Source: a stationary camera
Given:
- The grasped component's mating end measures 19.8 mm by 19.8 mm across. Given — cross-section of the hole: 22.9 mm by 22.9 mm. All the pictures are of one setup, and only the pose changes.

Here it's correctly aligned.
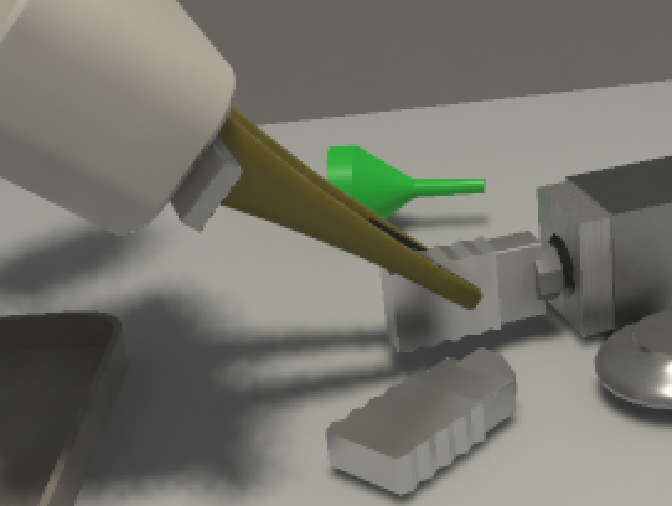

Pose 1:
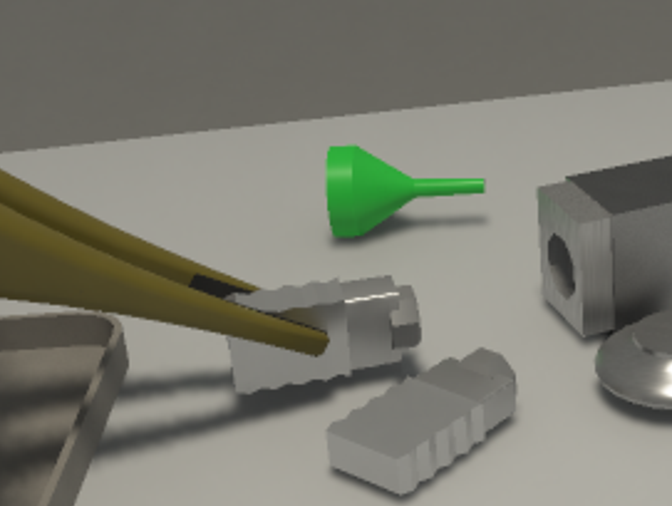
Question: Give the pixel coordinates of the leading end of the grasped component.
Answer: (415, 315)
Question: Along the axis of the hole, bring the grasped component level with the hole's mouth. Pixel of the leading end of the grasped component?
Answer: (567, 279)

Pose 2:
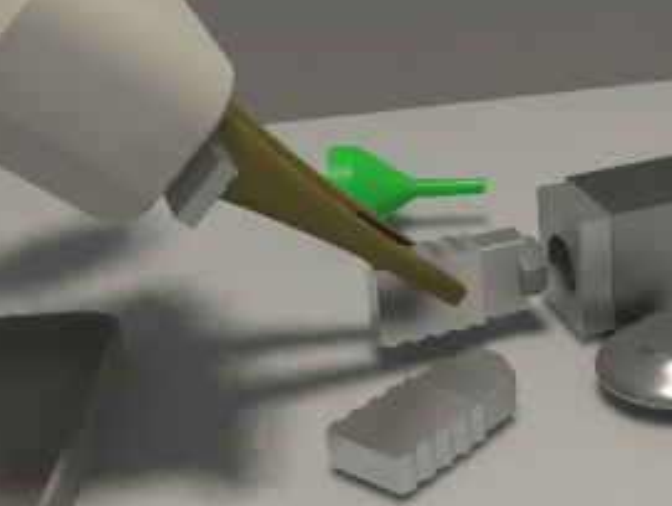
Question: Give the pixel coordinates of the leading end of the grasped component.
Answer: (537, 264)
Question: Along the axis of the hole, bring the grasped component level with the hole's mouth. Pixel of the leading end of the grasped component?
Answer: (555, 260)

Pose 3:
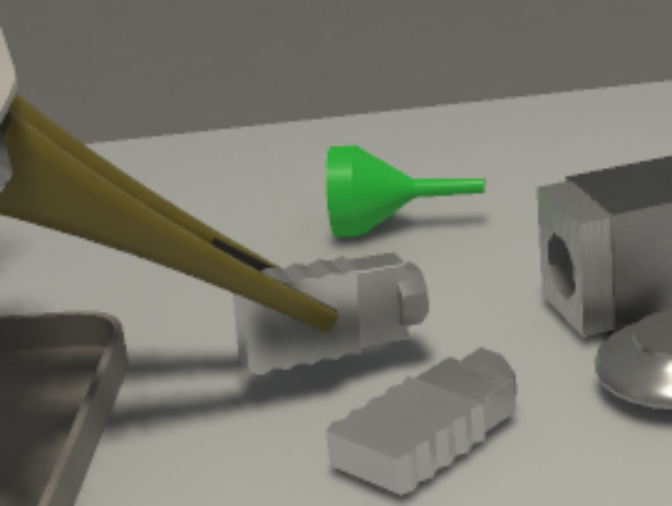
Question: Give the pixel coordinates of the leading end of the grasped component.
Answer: (418, 292)
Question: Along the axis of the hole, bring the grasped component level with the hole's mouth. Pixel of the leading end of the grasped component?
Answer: (555, 260)

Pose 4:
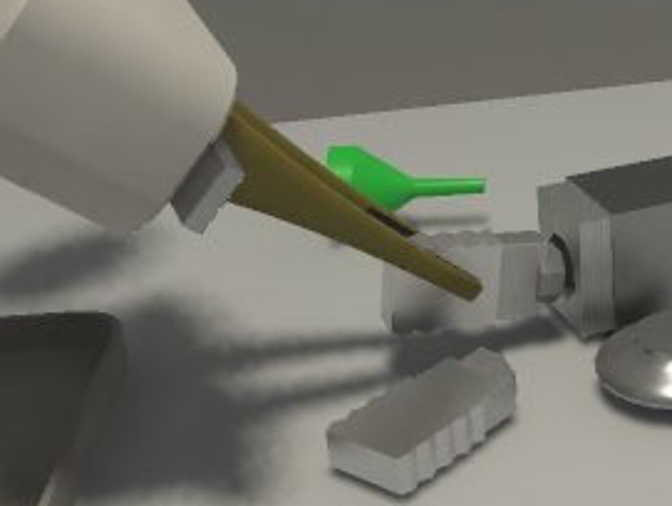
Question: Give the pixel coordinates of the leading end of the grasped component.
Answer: (554, 271)
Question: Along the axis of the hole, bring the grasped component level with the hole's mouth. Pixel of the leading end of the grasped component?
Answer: (565, 269)
